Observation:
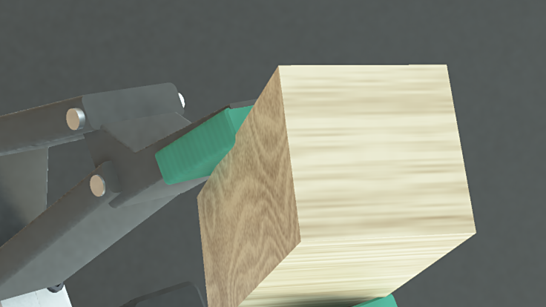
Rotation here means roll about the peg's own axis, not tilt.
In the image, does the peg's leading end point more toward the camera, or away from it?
toward
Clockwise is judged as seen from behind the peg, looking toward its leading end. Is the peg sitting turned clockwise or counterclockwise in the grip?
counterclockwise
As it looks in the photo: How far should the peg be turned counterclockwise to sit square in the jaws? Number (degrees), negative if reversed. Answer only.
16
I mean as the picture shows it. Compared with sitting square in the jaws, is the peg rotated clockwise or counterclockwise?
clockwise
